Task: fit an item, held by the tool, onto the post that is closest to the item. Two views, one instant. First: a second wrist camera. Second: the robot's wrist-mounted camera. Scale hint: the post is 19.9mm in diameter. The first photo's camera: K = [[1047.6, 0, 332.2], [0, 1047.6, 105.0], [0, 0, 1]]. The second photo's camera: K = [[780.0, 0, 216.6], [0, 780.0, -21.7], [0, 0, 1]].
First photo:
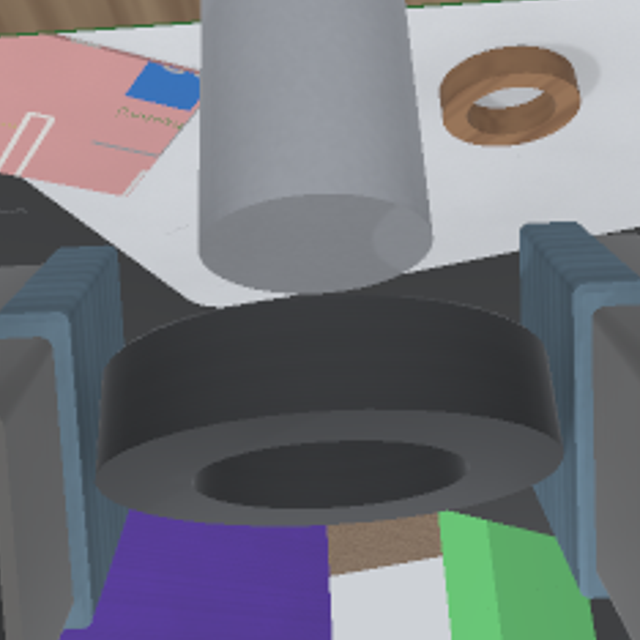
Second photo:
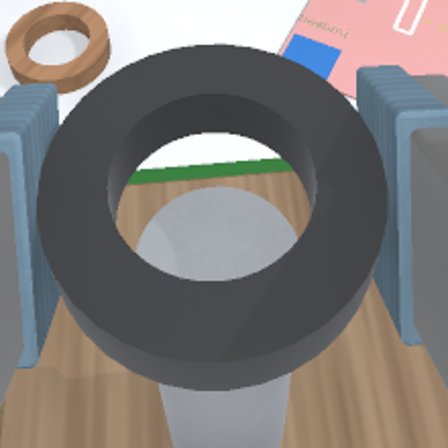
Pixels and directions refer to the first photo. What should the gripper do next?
It's lined up and straight, so push it straight on.
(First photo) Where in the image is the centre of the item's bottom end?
(325, 377)
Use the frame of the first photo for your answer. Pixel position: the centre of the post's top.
(316, 248)
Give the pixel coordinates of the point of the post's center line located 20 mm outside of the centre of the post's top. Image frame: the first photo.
(329, 493)
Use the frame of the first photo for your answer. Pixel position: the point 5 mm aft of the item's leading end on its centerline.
(329, 441)
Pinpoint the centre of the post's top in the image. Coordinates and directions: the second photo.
(218, 263)
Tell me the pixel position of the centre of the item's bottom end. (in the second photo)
(213, 215)
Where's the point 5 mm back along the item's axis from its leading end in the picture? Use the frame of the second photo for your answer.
(212, 192)
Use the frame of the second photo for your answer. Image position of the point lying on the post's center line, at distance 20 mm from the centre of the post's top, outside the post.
(213, 174)
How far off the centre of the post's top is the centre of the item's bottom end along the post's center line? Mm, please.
11.1 mm
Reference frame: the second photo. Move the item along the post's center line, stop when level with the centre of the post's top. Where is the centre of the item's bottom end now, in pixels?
(216, 261)
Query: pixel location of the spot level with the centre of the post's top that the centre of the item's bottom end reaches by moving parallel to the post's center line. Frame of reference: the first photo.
(318, 249)
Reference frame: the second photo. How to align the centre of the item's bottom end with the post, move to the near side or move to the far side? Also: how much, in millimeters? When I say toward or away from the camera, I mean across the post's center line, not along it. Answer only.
Near side, 0.2 mm
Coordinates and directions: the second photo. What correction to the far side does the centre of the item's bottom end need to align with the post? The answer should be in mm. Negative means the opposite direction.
-0.2
